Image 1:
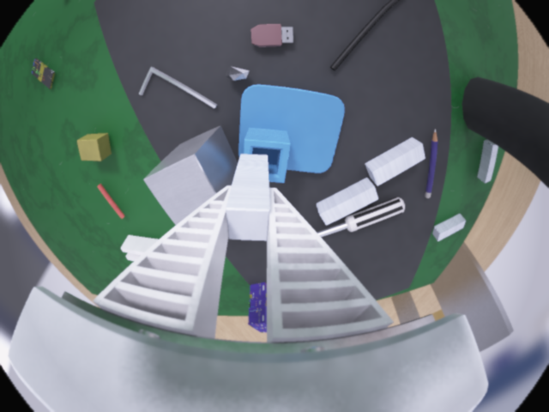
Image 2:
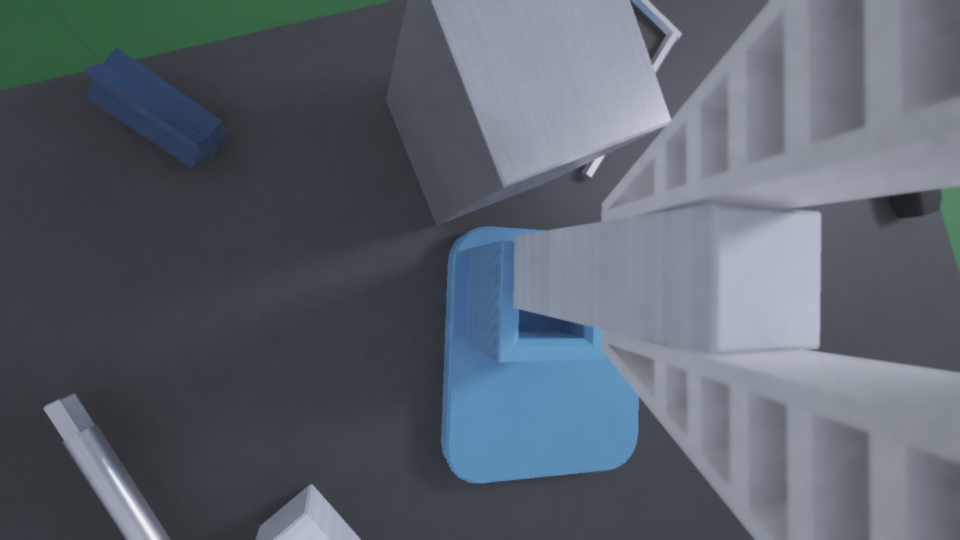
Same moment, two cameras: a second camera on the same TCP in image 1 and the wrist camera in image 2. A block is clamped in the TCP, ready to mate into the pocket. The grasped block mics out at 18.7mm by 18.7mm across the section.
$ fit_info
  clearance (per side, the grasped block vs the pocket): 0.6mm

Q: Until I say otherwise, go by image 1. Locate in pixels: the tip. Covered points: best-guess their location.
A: [253, 166]
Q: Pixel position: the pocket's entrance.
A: [265, 162]
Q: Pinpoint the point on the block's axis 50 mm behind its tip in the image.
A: [249, 206]
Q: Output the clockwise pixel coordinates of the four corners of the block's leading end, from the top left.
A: [241, 154], [266, 155], [265, 177], [241, 176]
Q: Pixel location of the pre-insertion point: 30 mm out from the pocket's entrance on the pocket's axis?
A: [264, 183]
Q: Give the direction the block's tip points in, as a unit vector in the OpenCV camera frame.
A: [-0.05, -0.58, 0.81]
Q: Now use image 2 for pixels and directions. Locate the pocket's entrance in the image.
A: [556, 302]
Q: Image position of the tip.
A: [545, 272]
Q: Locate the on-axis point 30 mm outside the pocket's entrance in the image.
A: [621, 310]
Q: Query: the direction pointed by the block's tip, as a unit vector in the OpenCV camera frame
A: [-0.31, 0.00, 0.95]
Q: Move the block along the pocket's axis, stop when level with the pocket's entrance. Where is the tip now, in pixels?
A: [544, 272]
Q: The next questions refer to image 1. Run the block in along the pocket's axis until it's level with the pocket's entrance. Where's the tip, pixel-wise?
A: [253, 165]
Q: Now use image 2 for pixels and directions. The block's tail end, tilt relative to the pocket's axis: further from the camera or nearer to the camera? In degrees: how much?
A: further, 1 degree
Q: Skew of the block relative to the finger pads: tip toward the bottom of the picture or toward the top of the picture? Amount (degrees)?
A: up, 1 degree
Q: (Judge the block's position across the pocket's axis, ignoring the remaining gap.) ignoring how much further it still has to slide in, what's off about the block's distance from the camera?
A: it's too close
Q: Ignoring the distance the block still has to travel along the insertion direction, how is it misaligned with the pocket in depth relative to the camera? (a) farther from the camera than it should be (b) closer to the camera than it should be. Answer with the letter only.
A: b
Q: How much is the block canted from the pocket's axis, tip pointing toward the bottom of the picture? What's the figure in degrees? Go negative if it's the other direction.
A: -1
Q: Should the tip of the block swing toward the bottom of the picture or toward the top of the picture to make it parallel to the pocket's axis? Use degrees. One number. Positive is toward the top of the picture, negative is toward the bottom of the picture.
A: -1
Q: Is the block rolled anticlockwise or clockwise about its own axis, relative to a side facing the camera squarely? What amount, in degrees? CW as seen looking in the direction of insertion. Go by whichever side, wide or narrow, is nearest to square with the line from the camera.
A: anticlockwise, 1 degree
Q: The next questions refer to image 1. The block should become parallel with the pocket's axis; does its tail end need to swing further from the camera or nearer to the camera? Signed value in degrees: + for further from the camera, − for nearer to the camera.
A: 1
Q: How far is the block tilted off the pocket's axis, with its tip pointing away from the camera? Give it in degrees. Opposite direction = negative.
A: 1
